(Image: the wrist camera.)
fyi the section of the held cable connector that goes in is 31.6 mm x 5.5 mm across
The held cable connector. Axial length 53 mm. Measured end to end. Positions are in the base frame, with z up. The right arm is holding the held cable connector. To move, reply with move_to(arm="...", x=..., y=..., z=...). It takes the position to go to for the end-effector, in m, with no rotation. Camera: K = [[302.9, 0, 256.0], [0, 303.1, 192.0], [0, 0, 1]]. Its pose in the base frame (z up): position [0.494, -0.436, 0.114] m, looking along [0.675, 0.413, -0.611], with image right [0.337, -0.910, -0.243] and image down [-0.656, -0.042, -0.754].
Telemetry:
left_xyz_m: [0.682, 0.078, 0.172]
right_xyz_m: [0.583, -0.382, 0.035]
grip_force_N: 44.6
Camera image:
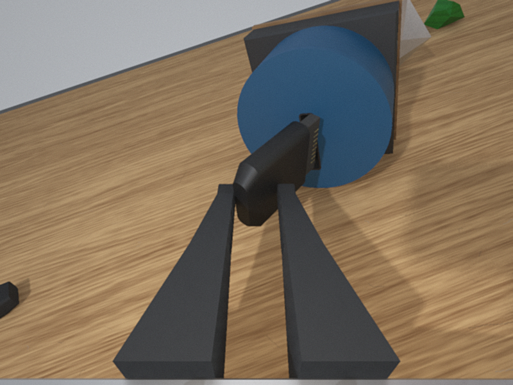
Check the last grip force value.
44.6 N
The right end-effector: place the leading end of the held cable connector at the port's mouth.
move_to(arm="right", x=0.585, y=-0.380, z=0.033)
